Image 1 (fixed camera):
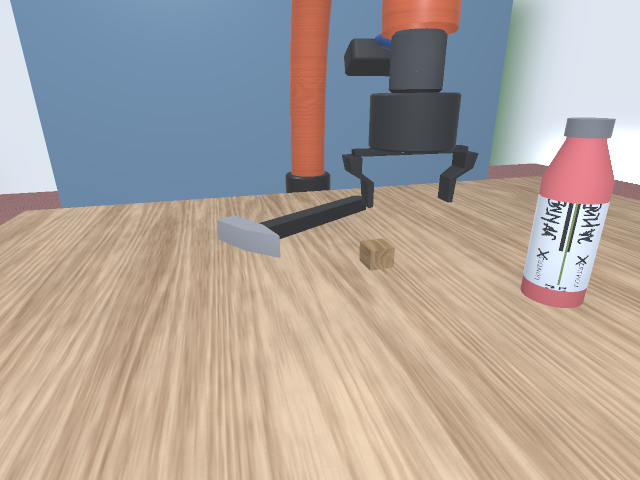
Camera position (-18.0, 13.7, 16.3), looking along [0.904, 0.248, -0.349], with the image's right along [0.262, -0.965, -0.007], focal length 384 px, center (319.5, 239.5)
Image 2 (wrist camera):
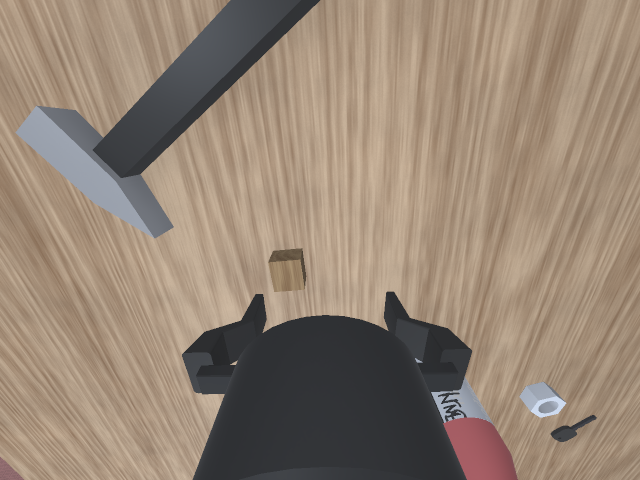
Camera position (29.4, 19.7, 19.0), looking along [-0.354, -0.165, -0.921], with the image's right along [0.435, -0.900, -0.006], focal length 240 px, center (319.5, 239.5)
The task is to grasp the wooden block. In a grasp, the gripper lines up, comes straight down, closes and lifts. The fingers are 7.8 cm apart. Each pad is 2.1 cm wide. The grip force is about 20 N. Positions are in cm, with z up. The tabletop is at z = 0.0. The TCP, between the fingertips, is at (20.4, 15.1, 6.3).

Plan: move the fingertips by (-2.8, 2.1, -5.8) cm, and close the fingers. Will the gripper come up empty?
No.

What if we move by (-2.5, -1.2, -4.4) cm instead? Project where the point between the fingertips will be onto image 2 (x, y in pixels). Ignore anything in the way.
(324, 299)

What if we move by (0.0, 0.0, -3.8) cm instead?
(324, 275)

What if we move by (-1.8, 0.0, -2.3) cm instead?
(314, 303)
